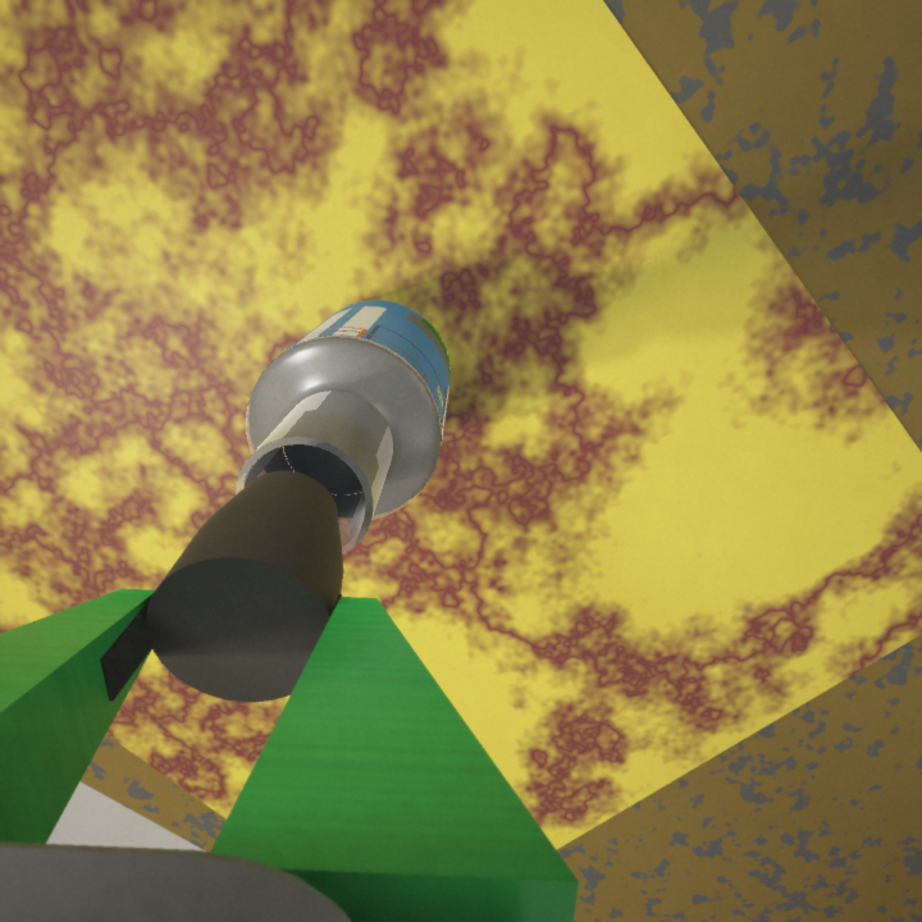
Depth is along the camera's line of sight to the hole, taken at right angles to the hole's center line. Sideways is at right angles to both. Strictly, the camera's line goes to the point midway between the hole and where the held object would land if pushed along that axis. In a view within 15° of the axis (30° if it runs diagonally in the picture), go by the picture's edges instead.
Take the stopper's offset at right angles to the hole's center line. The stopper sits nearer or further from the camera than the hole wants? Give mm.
Nearer, 1.9 mm.

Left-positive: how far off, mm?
1.6 mm

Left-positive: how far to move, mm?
-1.6 mm

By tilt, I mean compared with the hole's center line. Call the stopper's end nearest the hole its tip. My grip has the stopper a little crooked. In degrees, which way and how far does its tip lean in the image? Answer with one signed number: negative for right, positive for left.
5.2°

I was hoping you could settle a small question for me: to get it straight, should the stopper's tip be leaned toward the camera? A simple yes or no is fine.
No
